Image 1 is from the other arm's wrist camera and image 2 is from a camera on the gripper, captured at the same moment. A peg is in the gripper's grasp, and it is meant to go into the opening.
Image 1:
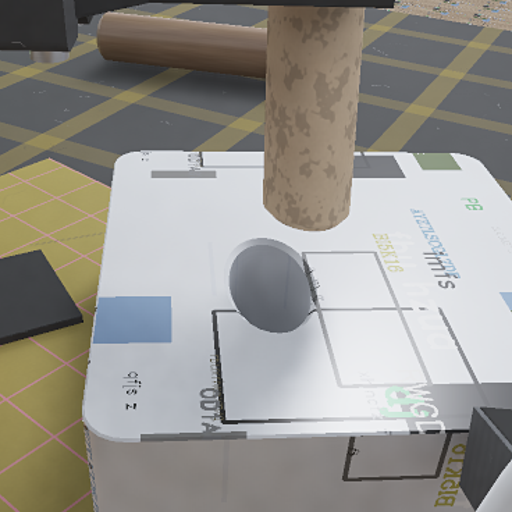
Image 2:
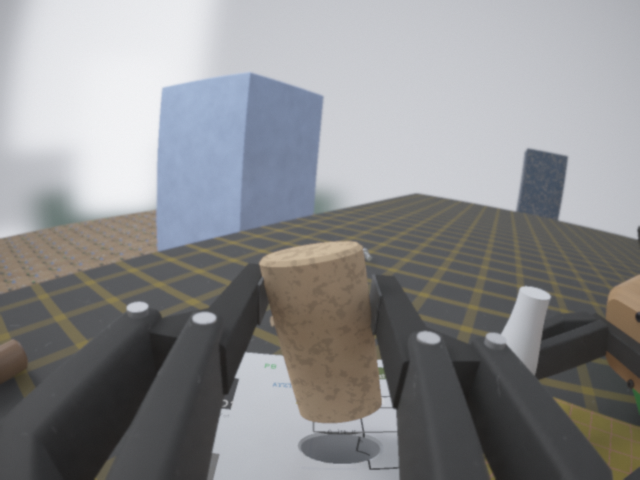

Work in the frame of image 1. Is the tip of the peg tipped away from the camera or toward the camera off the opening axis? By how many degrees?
Toward, 14°
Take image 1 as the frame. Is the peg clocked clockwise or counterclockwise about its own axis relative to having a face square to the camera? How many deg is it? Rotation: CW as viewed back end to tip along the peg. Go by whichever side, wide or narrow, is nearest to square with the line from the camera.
Counterclockwise, 7°
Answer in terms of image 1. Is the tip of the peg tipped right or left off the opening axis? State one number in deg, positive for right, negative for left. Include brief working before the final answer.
Tip at (305, 210)
30 mm back along its center line: (314, 26)
If it were straight, that would be at (324, 34)
The difference has a component of 9.8 px left
At about 6.45 px/mm, that's 9.8 / 6.45 = 1.5 mm
Its back end leans asin(1.5 / 30) = 3° that way, so its tip points right
Answer: 3
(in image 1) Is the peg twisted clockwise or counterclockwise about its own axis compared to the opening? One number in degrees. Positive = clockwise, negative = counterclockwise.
3
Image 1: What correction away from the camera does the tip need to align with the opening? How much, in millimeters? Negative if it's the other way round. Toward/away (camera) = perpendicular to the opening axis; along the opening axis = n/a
-2.1
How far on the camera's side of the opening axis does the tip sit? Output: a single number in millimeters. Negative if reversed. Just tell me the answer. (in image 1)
-2.1
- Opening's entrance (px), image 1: (269, 281)
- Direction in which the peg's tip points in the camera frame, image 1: [-0.01, 0.92, 0.39]
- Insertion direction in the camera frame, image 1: [-0.04, 0.79, 0.61]
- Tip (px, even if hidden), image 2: (341, 410)
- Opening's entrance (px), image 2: (341, 447)
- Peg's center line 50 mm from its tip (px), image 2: (315, 282)
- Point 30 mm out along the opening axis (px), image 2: (351, 385)
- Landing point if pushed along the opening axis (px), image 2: (337, 436)
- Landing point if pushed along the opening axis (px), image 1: (297, 277)
